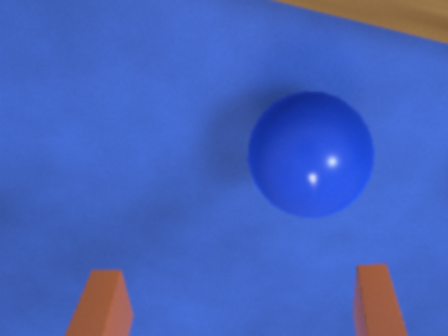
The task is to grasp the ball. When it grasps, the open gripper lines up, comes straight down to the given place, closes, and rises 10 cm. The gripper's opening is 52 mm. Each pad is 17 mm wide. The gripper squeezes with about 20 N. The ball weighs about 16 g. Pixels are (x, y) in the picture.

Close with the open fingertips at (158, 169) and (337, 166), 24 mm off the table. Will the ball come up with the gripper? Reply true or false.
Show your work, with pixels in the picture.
Way in: a finger hits the ball at (342, 191).
Answer: false
